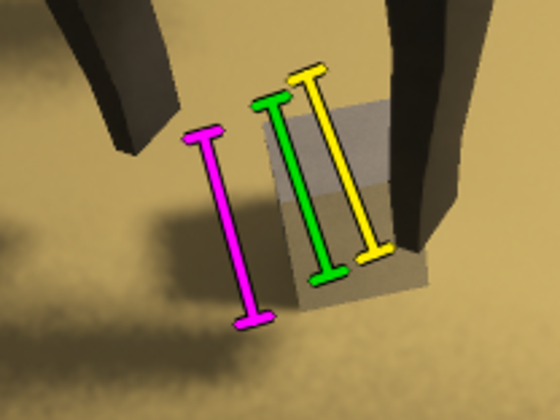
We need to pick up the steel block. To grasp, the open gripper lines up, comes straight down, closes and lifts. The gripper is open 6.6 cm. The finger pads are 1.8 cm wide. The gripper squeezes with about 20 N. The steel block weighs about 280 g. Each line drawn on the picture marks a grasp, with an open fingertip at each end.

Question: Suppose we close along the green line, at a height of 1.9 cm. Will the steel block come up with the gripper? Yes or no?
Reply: Yes
